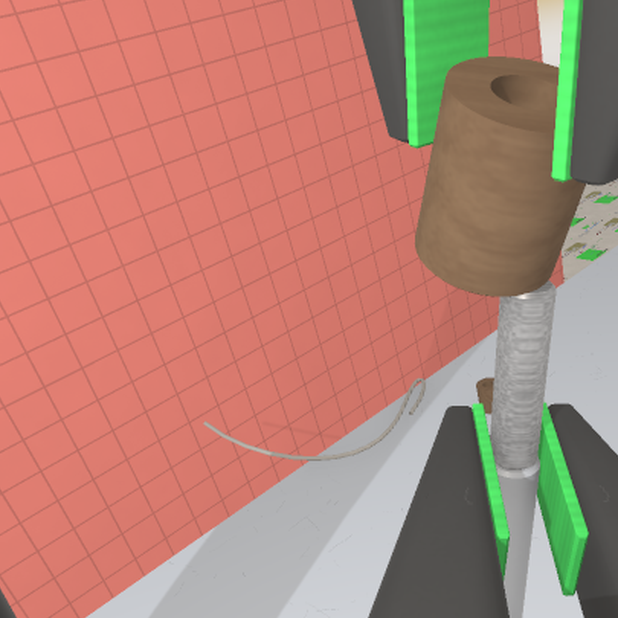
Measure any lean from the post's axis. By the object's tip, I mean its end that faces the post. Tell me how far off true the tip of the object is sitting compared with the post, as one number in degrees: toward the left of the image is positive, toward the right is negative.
11°
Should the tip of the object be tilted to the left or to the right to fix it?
The tip should be tilted to the right.
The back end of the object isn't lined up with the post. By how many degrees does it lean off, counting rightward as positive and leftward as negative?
+11°
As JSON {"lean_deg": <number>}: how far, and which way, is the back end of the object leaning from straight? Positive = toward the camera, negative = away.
{"lean_deg": 14}
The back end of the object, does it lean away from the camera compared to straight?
No
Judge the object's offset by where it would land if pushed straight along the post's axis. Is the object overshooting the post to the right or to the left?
left
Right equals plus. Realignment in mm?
6.0 mm
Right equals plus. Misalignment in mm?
-6.0 mm
